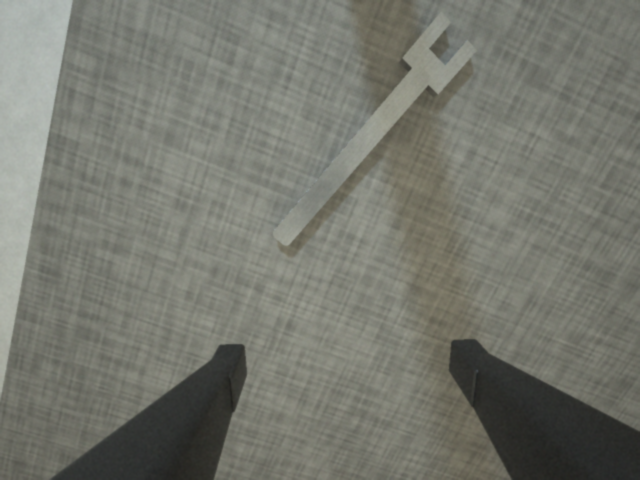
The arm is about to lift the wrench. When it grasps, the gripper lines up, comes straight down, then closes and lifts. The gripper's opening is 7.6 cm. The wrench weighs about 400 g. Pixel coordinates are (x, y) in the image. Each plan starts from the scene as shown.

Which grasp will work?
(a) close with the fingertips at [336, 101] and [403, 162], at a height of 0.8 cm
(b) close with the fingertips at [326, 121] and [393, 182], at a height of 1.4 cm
(a)

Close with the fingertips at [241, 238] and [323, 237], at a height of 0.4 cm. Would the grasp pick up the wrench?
No

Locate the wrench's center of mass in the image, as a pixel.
[369, 134]

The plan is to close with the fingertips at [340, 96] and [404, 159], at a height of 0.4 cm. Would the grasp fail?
No

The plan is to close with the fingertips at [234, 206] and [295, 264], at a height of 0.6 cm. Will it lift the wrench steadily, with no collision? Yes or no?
No

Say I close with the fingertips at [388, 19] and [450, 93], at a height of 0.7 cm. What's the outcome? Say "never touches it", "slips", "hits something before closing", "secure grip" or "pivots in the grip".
pivots in the grip

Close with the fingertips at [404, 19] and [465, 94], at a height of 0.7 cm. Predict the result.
It swings in the fingers, since they grip too far from its center of mass.

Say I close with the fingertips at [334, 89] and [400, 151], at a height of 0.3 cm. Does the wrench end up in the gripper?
Yes.

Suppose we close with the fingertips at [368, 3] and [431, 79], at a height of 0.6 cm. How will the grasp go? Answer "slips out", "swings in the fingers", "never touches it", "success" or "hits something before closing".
hits something before closing

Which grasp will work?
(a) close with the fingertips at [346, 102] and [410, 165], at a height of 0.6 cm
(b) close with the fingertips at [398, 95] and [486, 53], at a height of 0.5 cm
(a)
